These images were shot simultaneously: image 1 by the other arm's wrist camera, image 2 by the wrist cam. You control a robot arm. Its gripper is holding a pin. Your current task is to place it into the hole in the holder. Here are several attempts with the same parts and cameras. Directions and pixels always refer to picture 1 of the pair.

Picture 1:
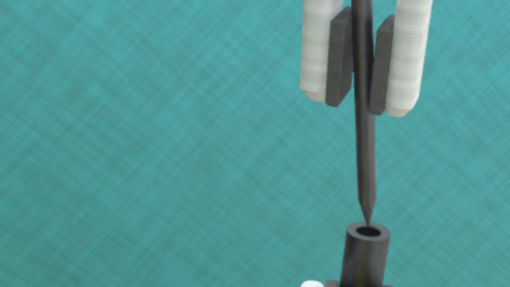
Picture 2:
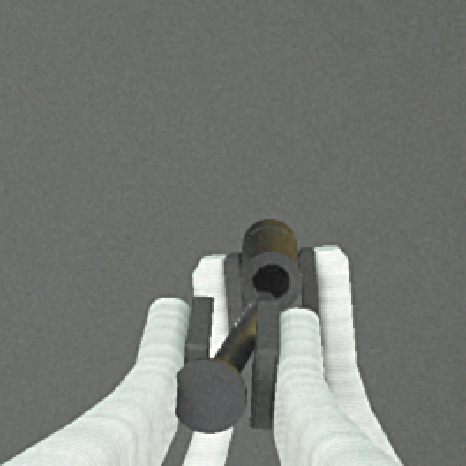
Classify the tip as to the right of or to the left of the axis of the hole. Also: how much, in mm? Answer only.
0 mm
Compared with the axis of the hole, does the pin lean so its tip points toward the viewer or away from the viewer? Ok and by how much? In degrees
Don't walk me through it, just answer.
2° toward
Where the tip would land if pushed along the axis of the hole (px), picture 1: [366, 233]

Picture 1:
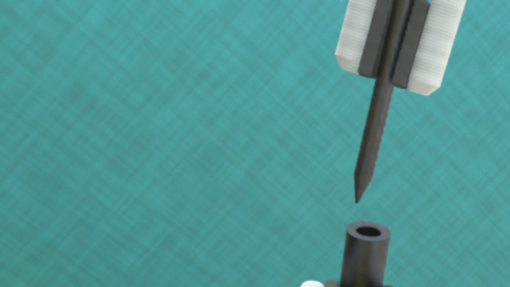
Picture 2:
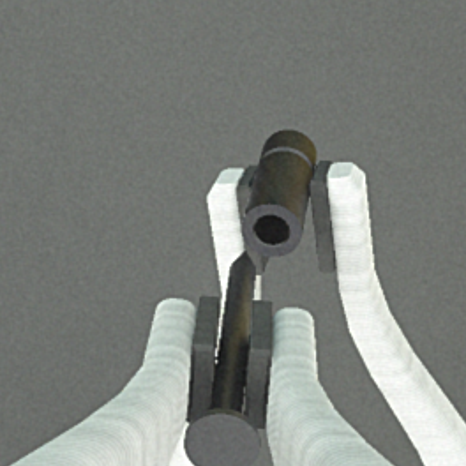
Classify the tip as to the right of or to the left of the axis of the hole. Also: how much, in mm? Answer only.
3 mm left
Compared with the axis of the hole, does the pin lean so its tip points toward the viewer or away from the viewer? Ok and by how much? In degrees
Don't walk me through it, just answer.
4° toward
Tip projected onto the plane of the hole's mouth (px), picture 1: [353, 228]

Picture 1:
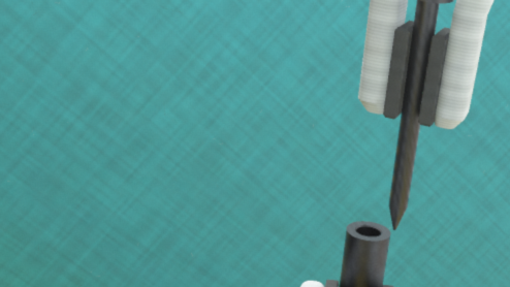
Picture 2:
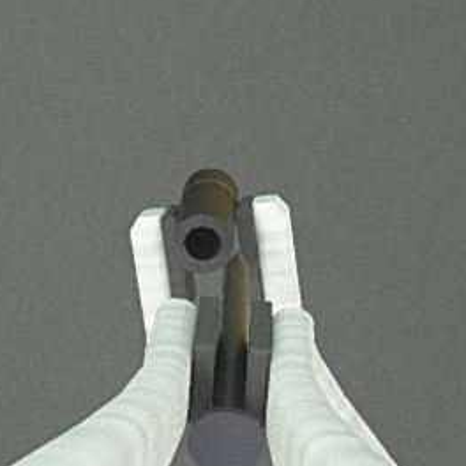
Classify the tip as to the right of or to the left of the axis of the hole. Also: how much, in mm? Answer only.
5 mm right
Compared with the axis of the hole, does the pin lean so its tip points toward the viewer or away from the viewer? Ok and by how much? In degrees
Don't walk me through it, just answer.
7° away
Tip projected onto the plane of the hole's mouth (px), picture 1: [393, 237]

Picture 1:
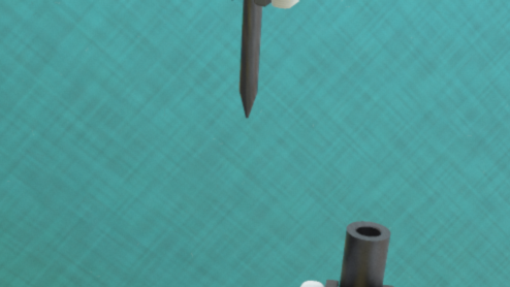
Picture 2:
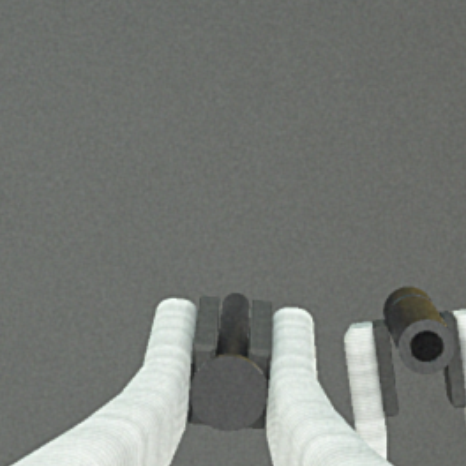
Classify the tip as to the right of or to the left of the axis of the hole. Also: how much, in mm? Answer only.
25 mm left
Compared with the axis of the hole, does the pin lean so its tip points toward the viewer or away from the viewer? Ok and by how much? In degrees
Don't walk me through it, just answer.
0°
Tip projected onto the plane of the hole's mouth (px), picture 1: [243, 183]

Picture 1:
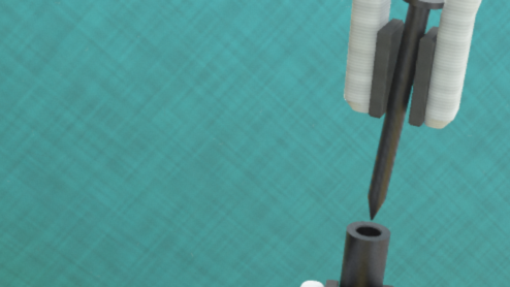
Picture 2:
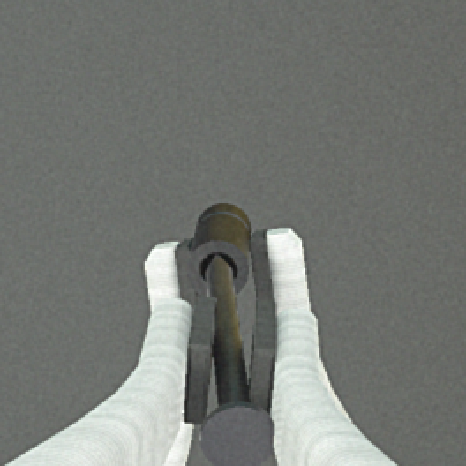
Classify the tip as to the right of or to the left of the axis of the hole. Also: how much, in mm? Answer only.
0 mm
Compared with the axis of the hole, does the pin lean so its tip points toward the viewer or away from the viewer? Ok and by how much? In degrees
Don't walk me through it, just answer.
11° away
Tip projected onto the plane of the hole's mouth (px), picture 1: [370, 225]

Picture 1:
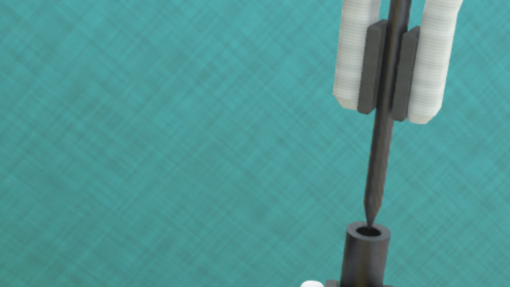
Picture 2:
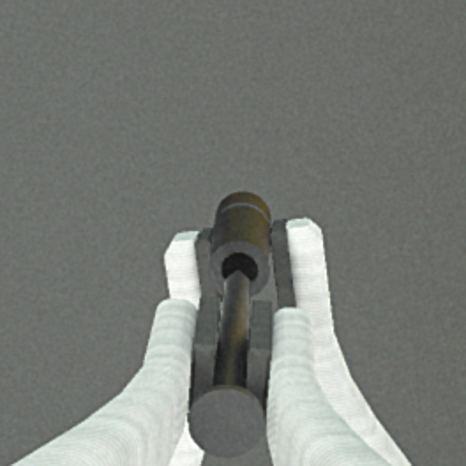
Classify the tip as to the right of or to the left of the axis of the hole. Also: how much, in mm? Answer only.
0 mm
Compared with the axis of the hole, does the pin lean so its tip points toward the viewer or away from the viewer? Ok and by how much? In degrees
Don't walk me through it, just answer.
0°
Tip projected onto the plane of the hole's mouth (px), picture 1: [368, 230]
